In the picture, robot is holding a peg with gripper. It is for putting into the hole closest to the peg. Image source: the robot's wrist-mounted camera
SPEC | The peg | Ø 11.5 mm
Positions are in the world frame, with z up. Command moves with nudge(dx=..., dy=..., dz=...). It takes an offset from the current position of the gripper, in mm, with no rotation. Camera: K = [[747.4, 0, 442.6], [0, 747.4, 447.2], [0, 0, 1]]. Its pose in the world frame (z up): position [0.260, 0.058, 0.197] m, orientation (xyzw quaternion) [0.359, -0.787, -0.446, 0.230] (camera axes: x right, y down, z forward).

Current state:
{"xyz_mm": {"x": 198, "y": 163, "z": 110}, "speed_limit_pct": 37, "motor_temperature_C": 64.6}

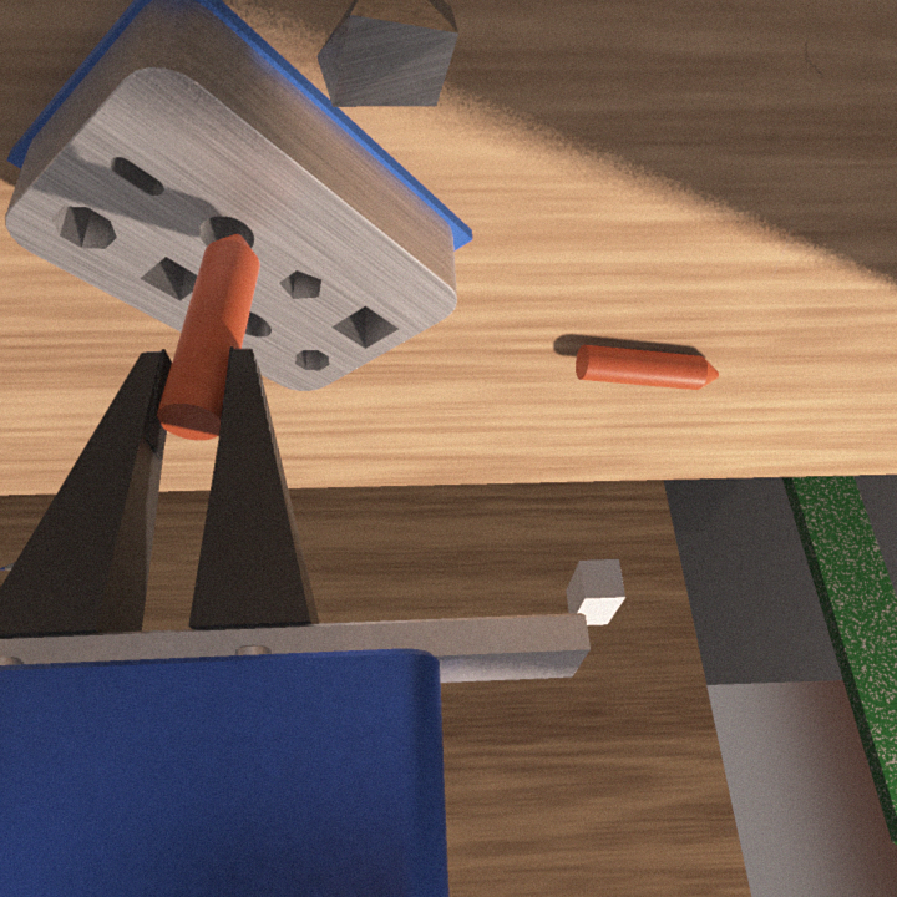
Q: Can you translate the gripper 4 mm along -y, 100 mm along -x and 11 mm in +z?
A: nudge(dx=-100, dy=-4, dz=11)
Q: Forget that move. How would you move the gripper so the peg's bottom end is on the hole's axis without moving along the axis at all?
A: nudge(dx=1, dy=3, dz=0)
